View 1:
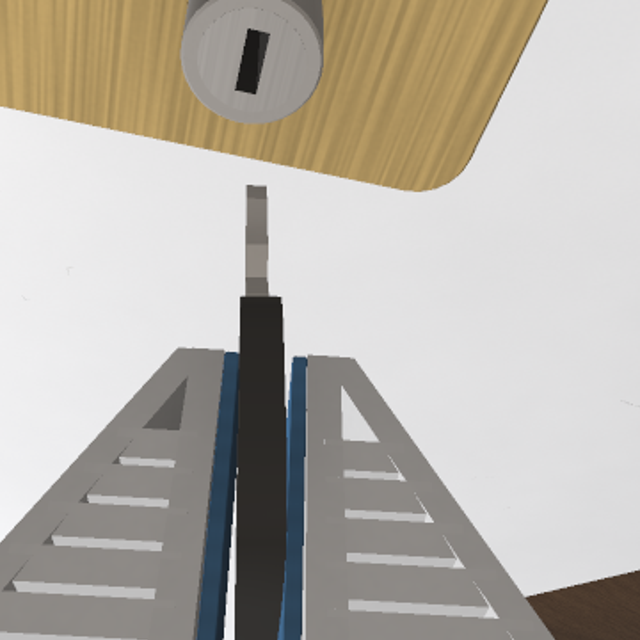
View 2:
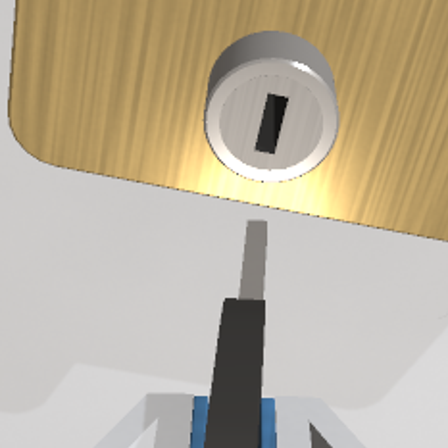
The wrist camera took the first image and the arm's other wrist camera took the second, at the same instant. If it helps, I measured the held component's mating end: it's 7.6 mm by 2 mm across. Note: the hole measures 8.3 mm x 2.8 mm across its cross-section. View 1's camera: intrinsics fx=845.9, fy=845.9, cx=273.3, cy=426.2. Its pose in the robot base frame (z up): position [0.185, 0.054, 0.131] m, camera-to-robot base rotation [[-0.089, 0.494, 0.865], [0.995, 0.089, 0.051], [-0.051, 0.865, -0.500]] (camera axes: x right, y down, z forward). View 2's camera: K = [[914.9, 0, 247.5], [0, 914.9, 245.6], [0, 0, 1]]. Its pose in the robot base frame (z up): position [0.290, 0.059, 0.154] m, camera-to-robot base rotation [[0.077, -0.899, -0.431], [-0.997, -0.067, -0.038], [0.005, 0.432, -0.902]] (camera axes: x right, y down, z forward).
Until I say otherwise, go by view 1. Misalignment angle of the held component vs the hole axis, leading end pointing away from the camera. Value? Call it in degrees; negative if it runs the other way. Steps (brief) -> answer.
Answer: Leading end at (256, 194)
30 mm back along its center line: (256, 421)
If it were straight, that would be at (242, 423)
The difference has a component of 2.3 px closer to the camera
At about 7.22 px/mm, that's 2.3 / 7.22 = 0.3 mm
Its tail end leans asin(0.3 / 30) = 1° that way, so its leading end points farther from the camera
So: 1
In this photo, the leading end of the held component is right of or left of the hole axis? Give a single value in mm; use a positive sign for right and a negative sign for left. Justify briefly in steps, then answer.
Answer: Leading end at (256, 194), hole at (252, 62)
Gap along the axis ≈ 26.6 mm
Pushed straight in, it lands at (264, 57)
Its miss has a component of 11.8 px right
Scale that way ≈ 8.09 px/mm
Offset = 11.8 / 8.09 = 1.5 mm
So: 1.5
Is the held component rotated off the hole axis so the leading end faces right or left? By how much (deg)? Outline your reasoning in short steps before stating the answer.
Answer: Leading end at (256, 194)
30 mm back along its center line: (256, 421)
If it were straight, that would be at (242, 423)
The difference has a component of 13.5 px right
At about 12.01 px/mm, that's 13.5 / 12.01 = 1.1 mm
Its tail end leans asin(1.1 / 30) = 2° that way, so its leading end points left
So: Left, 2 degrees
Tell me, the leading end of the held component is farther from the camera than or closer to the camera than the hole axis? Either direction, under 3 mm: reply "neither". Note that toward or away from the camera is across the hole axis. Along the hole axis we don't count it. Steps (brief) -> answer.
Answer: View 1: leading end at (256, 194), hole at (252, 62)
View 2: leading end at (257, 236), hole at (271, 124)
Let g be the gap along the axis, d the offset away from view 1's camera, and s the offset to the right in view 1
s ≈ 1.5 mm
In view 1 it looks 12.6 mm out along the axis: 0.5 g + 0.87 d - 0.01 s = 12.6
In view 2 it looks 11.8 mm out along the axis: 0.42 g - 0.91 d - 0.07 s = 11.8
Solving: g = 26.6 mm, d = -0.8 mm
So: neither
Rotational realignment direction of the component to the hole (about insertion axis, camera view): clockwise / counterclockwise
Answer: clockwise
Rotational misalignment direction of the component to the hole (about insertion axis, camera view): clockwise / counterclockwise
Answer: counterclockwise
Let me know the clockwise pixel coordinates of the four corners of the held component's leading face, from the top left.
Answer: (246, 185), (266, 185), (265, 203), (246, 203)
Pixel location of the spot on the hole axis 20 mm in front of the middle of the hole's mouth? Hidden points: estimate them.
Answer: (244, 161)
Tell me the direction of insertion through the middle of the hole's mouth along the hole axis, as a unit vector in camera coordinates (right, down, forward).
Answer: [0.02, -0.80, 0.60]
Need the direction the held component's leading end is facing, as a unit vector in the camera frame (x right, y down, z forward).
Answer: [-0.01, -0.80, 0.60]
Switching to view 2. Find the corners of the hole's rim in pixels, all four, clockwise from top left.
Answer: (267, 92), (288, 97), (274, 154), (254, 150)
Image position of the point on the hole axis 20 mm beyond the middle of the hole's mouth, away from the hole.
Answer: (271, 199)
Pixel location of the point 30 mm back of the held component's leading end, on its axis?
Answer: (239, 438)
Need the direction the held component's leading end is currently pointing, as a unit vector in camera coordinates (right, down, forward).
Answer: [0.06, -0.54, 0.84]
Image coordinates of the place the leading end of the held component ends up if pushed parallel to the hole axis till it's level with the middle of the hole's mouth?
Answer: (259, 129)
